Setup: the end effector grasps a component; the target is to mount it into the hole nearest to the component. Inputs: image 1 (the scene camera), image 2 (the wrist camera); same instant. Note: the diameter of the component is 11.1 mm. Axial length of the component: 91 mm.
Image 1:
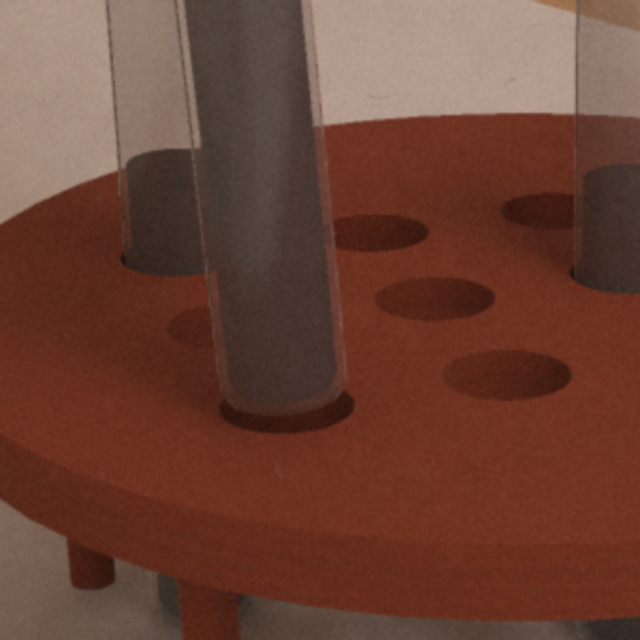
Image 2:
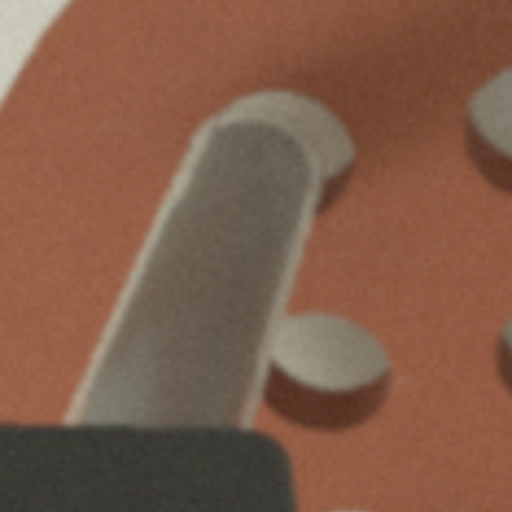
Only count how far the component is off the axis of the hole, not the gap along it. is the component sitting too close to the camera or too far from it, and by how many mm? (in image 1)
too close to the camera, 1.6 mm
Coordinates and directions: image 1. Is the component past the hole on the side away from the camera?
No
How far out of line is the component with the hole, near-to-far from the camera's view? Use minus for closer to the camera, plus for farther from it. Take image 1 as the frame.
-1.6 mm
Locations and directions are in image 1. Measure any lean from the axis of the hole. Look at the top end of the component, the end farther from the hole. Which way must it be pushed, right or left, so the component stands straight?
Right
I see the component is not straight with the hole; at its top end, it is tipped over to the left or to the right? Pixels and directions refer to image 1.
It is tipped to the left.
